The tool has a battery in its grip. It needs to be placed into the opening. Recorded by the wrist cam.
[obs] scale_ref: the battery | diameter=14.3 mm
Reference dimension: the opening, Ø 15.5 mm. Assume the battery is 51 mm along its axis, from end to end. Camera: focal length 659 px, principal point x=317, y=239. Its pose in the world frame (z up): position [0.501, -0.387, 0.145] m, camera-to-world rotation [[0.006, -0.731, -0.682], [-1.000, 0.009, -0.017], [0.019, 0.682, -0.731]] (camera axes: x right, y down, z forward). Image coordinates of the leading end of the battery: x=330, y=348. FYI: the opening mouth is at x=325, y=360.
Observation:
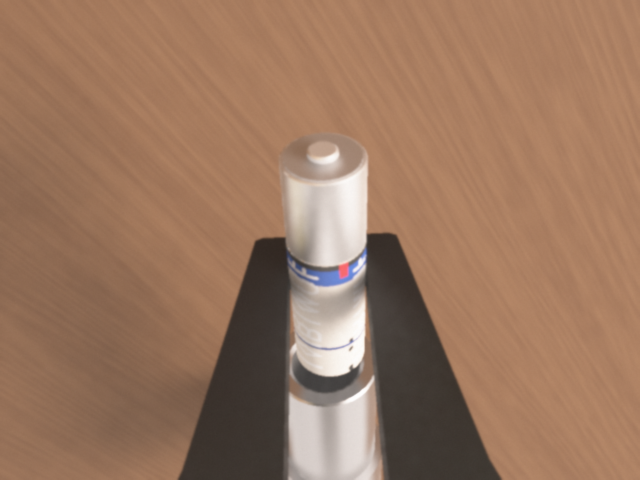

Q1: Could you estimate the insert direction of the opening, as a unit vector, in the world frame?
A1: [-1.00, -0.04, 0.00]

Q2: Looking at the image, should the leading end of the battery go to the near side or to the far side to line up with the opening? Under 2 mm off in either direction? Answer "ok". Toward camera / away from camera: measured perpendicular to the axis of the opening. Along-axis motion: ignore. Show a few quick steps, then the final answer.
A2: Tip at x=330, y=348, opening at x=325, y=360
Gap along the axis ≈ 7.8 mm
Pushed straight in, it lands at x=331, y=370
Its miss has a component of 10.2 px to the near side
Scale that way ≈ 3.72 px/mm
Offset = 10.2 / 3.72 = 2.7 mm
=> Far side

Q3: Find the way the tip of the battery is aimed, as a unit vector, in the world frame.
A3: [-1.00, -0.04, 0.00]

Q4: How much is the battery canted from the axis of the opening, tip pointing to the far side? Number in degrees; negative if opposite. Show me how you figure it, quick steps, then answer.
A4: Tip at x=330, y=348
50 mm back along its center line: x=322, y=156
If it were straight, that would be at x=322, y=155
The difference has a component of 0.1 px to the near side
At about 3.69 px/mm, that's 0.1 / 3.69 = 0.0 mm
Its tail end leans asin(0.0 / 50) = 0° that way
=> 0

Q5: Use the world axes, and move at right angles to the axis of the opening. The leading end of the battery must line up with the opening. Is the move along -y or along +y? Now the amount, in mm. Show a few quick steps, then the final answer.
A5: Move right ≈ -1.1 mm, along [0.04, -1.00, -0.01]
Move to the far side ≈ 2.7 mm, along [0.00, 0.01, -1.00]
y: -1.1 × -1.0 + 2.7 × 0.01 = 1.1 mm
=> +y, 1.1 mm

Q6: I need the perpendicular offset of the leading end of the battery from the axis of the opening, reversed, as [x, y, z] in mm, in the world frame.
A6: [-0.1, 1.1, -2.7]

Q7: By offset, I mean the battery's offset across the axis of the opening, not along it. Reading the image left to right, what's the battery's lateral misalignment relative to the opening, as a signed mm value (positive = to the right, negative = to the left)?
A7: +1.1 mm

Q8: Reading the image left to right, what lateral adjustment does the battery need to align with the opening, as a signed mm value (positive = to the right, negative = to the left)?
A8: -1.1 mm
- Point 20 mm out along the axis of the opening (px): x=322, y=300
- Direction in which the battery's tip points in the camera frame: [0.04, 0.73, 0.68]
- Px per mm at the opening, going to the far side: 3.7
